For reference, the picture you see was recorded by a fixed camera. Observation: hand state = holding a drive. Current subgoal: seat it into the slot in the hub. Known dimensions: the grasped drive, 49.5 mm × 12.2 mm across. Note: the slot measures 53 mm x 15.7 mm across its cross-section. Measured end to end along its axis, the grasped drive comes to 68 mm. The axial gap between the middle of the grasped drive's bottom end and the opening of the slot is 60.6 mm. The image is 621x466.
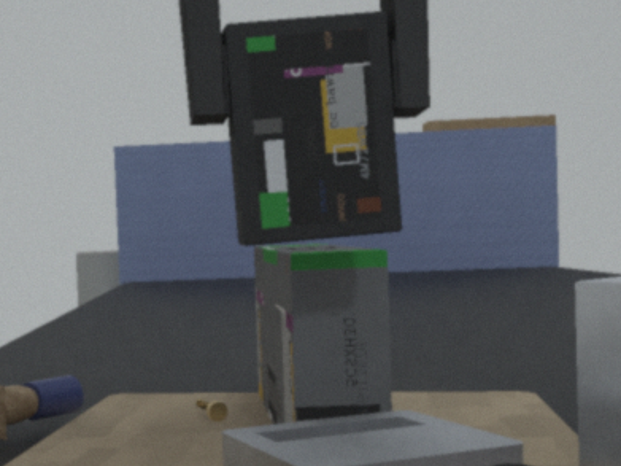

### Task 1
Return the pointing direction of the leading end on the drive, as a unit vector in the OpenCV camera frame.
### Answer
[0.09, 0.99, 0.06]
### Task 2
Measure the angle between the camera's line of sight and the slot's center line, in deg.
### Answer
78
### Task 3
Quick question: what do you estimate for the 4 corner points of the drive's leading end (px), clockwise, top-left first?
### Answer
(241, 245), (389, 231), (399, 231), (246, 246)
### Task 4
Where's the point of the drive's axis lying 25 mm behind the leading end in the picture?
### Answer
(312, 158)
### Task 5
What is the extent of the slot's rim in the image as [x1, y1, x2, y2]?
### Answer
[254, 416, 426, 442]
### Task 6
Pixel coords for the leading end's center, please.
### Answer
(319, 238)
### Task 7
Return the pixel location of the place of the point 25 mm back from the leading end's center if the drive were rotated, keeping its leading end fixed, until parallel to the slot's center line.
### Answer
(316, 158)
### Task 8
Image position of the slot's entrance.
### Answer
(341, 428)
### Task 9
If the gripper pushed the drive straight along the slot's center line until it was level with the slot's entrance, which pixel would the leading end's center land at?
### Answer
(325, 430)
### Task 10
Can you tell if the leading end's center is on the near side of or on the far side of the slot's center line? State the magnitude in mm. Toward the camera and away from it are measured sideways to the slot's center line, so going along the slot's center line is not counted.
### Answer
Unclear from this view: somewhere between 6 mm to the near side and 5 mm to the far side. I'd look again from closer, or from another side.
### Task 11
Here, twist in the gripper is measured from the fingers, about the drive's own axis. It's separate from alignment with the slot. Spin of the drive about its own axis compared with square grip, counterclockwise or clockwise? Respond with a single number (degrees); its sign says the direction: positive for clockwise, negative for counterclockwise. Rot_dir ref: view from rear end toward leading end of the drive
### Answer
0
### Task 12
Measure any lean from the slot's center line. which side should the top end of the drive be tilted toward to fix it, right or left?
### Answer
right
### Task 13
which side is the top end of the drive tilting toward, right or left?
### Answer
left
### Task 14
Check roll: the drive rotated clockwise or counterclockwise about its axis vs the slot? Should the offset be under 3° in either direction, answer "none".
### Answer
Clockwise
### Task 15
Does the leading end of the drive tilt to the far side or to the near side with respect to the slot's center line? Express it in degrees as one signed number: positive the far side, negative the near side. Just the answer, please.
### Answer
+1
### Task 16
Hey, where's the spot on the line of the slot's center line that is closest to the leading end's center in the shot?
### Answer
(334, 238)
